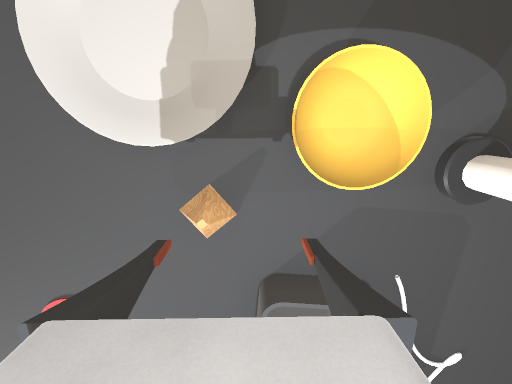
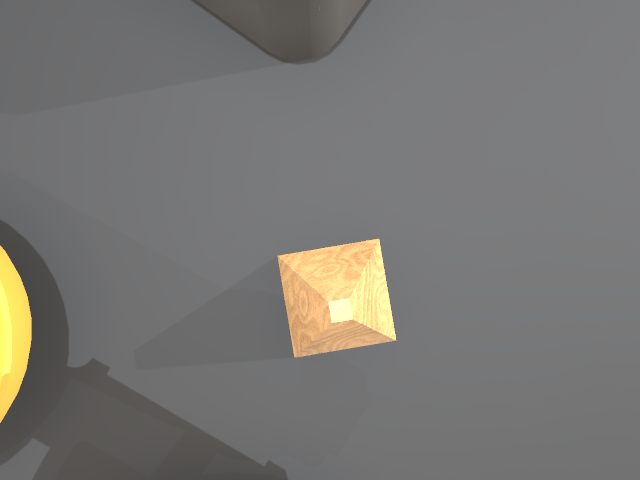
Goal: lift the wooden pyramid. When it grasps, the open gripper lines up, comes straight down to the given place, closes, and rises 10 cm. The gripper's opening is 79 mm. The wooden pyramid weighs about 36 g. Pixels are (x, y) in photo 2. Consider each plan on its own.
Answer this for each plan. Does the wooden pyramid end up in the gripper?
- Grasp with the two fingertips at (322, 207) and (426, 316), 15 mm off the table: No
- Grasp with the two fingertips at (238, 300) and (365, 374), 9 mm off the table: No
